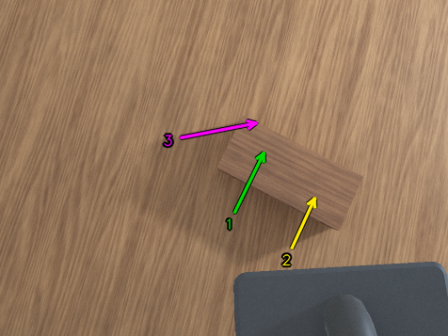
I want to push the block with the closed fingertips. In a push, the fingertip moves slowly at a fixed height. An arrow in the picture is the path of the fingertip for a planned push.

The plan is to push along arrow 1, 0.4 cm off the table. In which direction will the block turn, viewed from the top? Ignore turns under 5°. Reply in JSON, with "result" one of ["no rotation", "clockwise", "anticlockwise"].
{"result": "clockwise"}
